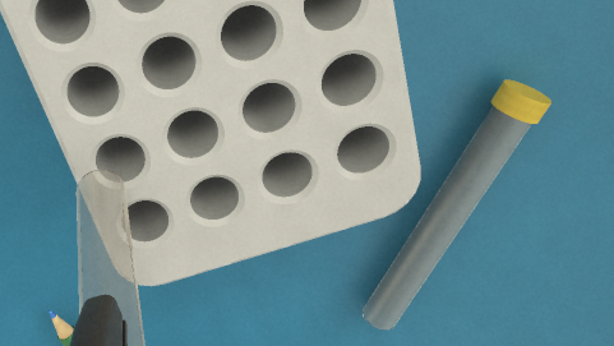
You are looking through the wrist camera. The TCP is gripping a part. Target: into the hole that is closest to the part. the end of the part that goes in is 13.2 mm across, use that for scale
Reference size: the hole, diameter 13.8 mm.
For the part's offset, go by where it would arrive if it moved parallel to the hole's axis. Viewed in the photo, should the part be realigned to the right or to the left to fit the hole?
Right
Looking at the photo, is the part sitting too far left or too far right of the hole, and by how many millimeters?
Too far left, 5 mm
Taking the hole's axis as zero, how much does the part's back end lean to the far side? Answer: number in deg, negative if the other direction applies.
-1
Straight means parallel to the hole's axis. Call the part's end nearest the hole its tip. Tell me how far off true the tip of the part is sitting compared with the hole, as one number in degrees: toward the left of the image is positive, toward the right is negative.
3°
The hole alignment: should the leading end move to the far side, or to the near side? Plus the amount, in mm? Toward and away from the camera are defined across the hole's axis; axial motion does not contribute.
Near side, 3 mm
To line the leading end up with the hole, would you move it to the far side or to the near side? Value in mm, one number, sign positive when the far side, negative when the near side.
-3
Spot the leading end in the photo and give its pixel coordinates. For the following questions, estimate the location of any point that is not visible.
(100, 190)
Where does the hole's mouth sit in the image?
(120, 162)
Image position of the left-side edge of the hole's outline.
(95, 162)
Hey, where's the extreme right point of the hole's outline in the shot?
(145, 162)
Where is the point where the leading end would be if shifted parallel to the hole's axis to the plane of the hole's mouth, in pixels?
(101, 173)
